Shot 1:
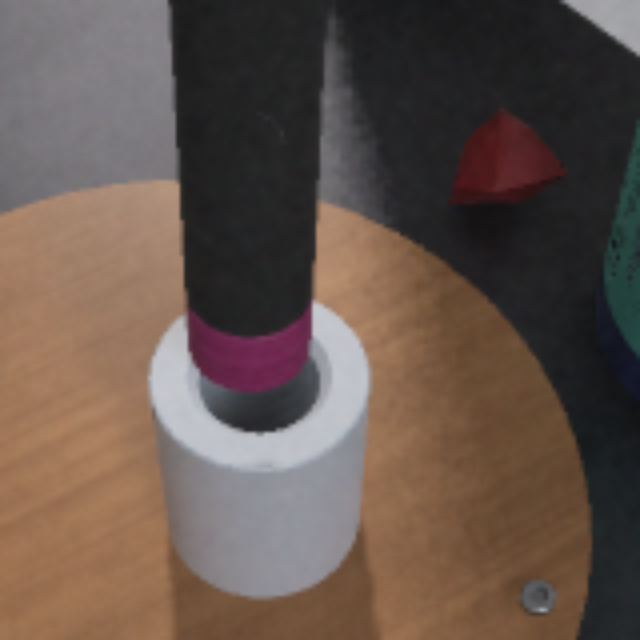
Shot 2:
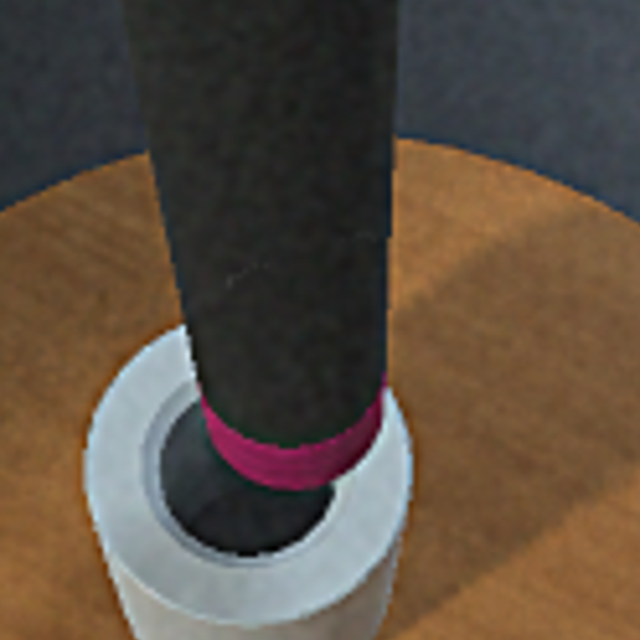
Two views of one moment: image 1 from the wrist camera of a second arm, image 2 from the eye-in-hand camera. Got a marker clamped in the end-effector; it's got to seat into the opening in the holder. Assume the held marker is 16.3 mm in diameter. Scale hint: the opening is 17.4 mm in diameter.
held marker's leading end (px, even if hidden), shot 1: (249, 346)
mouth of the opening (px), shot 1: (259, 375)
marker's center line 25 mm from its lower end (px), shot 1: (249, 219)
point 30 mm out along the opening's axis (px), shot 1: (254, 238)
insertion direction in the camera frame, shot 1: [0.07, 0.53, 0.85]
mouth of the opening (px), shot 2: (248, 464)
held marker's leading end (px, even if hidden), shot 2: (295, 405)
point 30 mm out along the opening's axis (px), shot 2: (242, 352)
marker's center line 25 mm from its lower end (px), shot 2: (285, 297)
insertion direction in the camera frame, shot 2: [-0.16, 0.39, 0.91]
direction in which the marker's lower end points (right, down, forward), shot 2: [-0.13, 0.40, 0.91]
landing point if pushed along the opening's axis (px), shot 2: (294, 451)
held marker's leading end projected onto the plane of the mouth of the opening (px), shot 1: (251, 401)

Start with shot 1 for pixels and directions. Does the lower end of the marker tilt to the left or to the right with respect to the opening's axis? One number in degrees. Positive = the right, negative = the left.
-1

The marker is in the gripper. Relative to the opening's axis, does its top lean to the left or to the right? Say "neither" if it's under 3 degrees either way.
neither

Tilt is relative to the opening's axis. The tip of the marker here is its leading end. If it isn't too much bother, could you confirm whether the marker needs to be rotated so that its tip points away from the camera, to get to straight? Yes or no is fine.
Yes

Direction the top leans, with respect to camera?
Away from the camera.

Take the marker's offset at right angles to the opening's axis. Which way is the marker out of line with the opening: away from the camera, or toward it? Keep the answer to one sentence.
It is out of line toward the camera.

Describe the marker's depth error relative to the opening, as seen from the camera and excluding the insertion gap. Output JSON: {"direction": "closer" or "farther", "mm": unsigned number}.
{"direction": "closer", "mm": 4}
